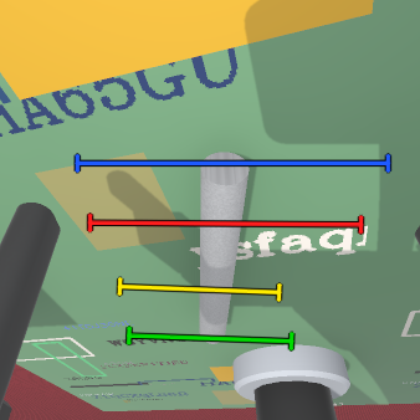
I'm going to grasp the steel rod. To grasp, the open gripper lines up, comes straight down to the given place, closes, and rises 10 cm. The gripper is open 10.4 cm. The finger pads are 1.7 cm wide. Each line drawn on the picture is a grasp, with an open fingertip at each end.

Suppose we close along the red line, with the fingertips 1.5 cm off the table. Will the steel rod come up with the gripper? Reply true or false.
false
